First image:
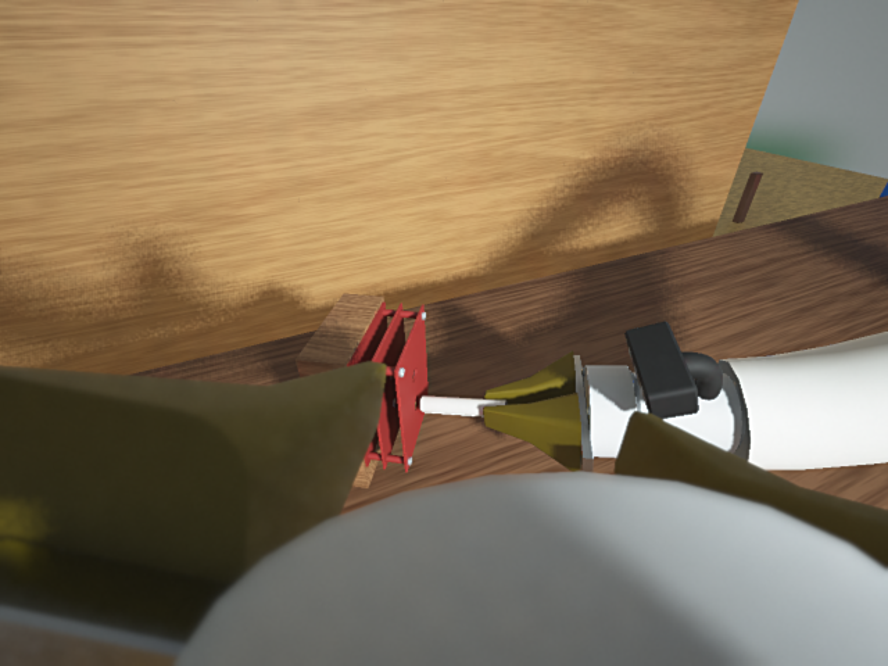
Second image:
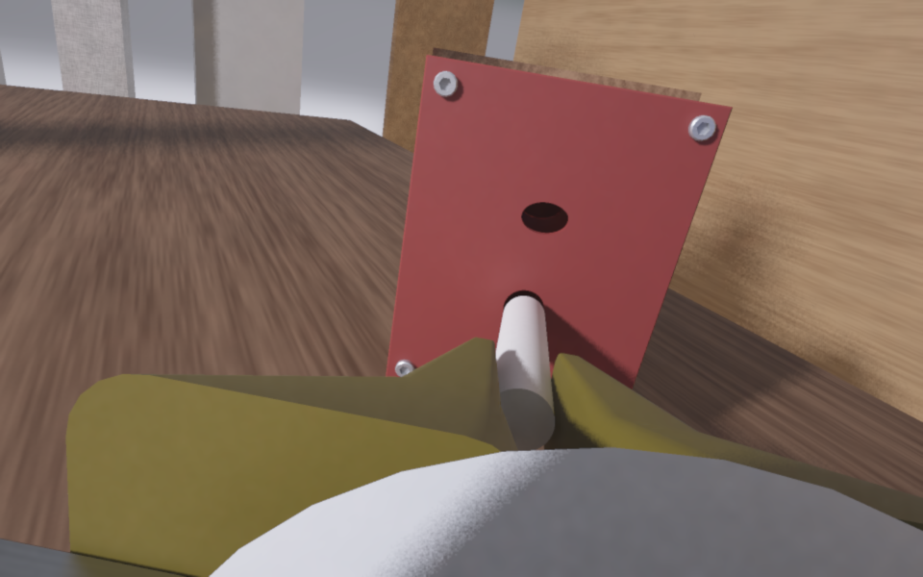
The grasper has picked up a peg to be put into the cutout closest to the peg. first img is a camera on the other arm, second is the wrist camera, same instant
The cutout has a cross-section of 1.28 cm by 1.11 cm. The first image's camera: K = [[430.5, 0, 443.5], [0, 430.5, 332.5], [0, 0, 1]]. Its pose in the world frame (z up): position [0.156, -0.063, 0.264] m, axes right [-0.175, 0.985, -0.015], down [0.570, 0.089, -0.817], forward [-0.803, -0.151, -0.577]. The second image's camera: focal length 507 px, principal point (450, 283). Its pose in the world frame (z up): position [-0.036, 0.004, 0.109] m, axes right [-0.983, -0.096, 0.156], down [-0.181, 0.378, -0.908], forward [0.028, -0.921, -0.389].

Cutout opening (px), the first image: (416, 402)
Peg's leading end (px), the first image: (423, 403)
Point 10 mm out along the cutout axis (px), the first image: (430, 404)
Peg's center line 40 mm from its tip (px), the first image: (479, 407)
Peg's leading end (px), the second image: (523, 316)
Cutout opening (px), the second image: (523, 308)
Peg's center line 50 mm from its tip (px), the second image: (520, 399)
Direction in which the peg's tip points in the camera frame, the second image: [0.15, -0.22, 0.96]
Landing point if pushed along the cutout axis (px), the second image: (523, 308)
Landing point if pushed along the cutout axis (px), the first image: (416, 402)

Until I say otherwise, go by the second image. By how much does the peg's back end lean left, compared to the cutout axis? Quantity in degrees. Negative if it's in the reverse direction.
+2.1

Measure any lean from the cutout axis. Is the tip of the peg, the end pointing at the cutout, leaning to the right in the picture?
Yes

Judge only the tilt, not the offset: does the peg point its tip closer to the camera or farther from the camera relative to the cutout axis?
Farther

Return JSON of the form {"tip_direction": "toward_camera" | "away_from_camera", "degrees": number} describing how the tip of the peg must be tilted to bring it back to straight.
{"tip_direction": "toward_camera", "degrees": 9.8}
